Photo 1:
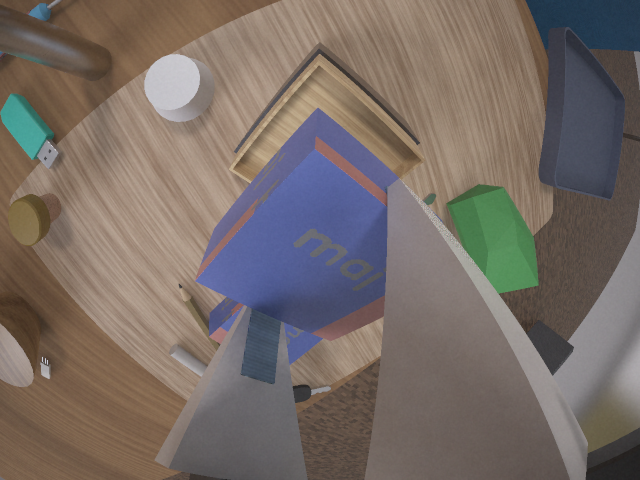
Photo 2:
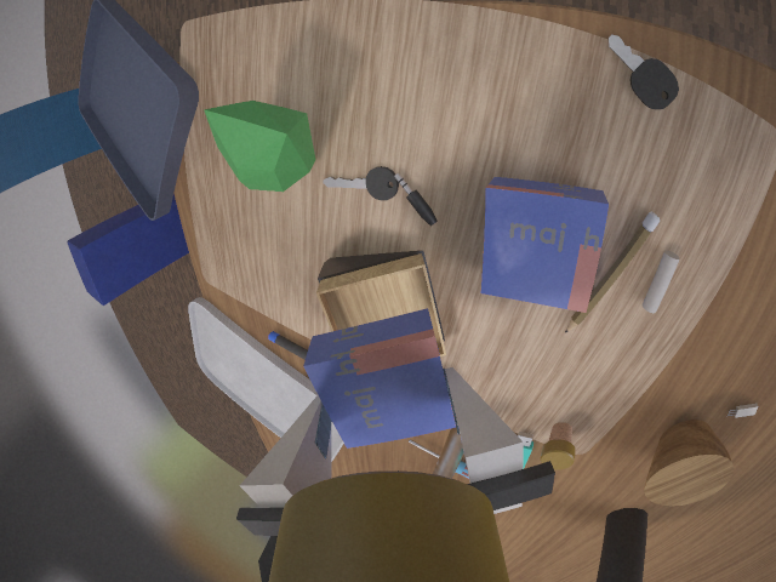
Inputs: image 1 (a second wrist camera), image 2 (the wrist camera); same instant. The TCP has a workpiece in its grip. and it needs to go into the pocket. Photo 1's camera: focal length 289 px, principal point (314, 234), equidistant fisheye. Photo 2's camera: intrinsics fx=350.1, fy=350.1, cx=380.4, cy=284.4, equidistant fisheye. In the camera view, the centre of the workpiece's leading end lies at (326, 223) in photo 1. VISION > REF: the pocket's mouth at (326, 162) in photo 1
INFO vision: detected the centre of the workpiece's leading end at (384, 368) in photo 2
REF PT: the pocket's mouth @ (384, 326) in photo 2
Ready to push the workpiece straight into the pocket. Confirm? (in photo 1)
Yes. It's lined up and straight, so slide it straight in.
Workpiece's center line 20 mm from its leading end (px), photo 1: (326, 270)
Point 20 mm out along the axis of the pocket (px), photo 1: (326, 187)
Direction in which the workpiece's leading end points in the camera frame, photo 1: [0.03, -0.70, 0.71]
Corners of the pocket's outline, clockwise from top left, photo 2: (319, 294), (423, 267), (443, 353), (352, 374)
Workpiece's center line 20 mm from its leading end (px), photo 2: (385, 395)
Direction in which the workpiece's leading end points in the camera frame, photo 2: [0.00, -0.42, 0.91]
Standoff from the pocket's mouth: 41.8 mm
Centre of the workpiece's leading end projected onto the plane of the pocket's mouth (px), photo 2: (384, 326)
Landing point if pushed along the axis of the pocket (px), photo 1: (326, 161)
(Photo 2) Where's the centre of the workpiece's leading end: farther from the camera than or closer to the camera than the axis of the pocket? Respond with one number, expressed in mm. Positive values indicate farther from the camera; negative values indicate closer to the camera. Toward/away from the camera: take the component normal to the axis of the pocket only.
0.2
